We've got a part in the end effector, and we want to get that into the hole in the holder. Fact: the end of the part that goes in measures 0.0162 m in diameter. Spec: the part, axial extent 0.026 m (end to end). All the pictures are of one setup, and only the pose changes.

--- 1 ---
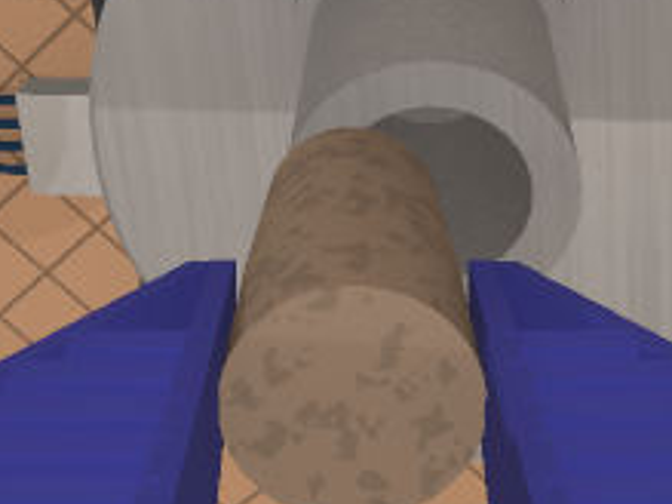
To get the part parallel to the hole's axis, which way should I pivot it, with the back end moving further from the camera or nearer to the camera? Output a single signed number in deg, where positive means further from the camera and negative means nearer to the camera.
5.5
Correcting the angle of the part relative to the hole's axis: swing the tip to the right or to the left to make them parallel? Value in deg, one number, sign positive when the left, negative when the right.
-2.6
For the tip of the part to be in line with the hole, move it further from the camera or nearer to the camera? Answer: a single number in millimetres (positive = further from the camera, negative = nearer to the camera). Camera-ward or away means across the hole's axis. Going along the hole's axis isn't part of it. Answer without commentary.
-0.6
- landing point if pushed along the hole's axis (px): (352, 199)

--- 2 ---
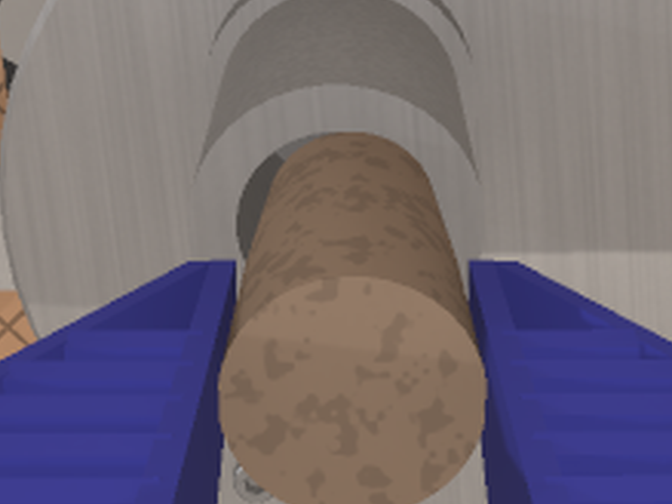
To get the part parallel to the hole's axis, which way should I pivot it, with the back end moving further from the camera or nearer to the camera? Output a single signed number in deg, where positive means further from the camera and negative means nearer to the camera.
0.1
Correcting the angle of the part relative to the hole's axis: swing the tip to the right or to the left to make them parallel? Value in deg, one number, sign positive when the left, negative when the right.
-0.1
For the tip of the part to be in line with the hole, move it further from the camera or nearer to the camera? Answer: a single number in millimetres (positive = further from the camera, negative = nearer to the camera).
1.5
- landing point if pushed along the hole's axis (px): (351, 209)

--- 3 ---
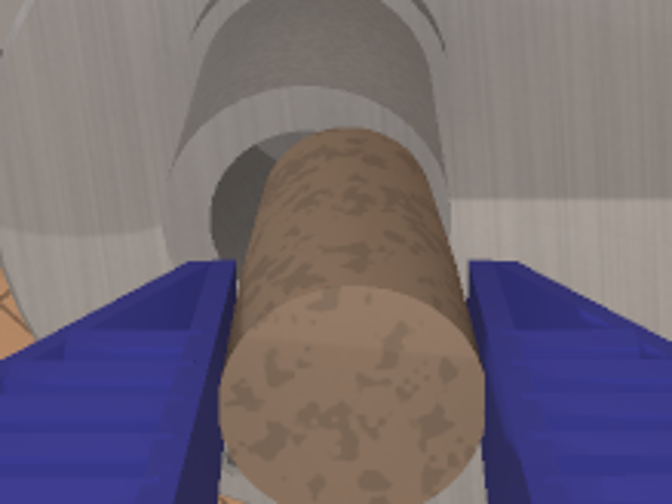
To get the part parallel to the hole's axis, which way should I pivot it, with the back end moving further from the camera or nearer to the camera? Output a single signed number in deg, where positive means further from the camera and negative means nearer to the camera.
0.0
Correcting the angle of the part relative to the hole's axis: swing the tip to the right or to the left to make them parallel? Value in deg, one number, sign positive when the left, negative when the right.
-1.0
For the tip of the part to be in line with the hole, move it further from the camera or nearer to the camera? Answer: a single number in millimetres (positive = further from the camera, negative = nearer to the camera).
3.3
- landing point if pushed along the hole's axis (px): (347, 187)

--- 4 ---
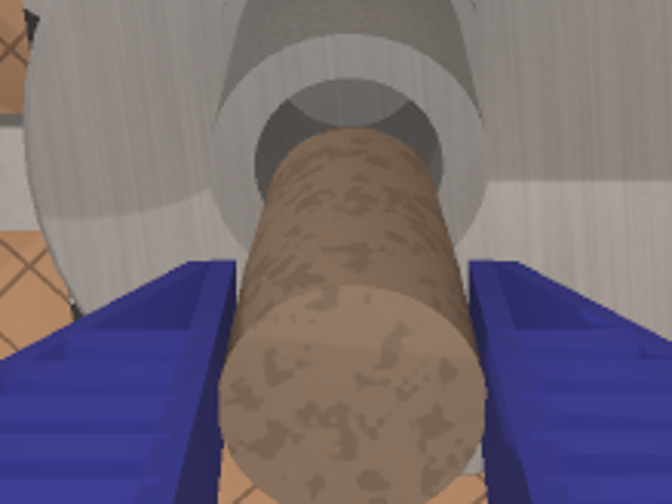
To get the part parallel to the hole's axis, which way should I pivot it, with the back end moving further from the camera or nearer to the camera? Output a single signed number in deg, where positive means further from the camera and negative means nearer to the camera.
0.0
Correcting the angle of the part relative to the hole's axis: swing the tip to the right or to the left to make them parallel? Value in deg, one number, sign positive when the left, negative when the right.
0.0
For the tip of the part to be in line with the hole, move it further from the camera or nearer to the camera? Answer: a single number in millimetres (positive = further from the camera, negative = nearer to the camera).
0.1
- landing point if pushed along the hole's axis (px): (351, 165)

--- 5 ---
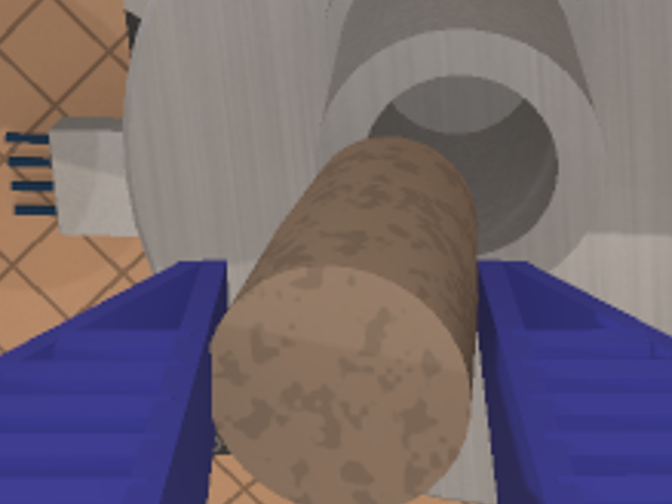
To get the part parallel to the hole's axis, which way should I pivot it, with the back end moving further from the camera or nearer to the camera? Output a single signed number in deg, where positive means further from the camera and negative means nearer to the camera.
2.5
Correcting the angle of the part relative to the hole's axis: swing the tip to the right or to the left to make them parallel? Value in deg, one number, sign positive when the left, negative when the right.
5.8
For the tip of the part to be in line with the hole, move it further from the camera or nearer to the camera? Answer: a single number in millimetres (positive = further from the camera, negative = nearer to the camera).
-2.5
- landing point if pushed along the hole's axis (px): (393, 192)

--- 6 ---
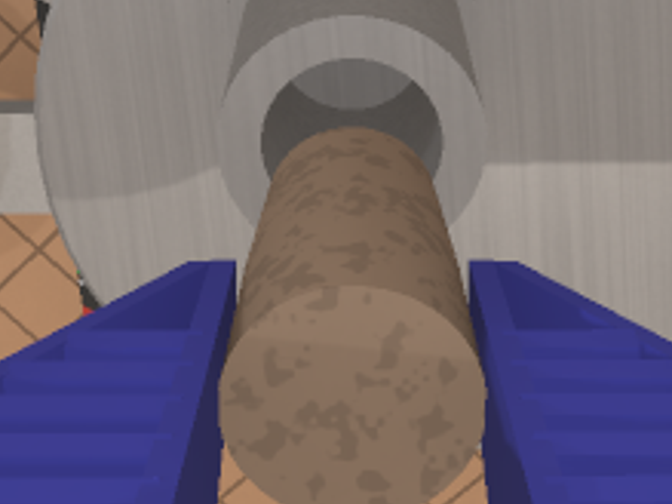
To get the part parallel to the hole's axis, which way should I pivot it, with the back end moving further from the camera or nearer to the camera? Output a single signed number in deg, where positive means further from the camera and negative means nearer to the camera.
0.0
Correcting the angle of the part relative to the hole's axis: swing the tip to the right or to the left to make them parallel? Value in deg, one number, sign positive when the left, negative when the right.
0.0
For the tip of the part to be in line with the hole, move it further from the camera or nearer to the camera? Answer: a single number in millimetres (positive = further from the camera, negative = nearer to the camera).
0.0
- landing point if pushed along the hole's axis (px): (351, 143)

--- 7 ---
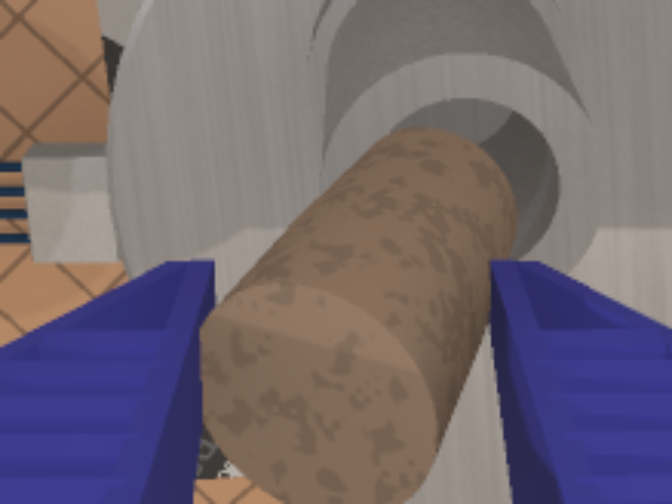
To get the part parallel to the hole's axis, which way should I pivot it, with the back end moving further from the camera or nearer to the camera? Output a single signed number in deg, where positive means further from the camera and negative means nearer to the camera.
-0.1
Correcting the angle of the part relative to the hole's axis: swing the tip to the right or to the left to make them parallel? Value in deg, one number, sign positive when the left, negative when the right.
21.5
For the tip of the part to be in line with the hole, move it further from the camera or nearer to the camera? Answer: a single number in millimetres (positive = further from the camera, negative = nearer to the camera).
1.8
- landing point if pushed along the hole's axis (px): (430, 175)
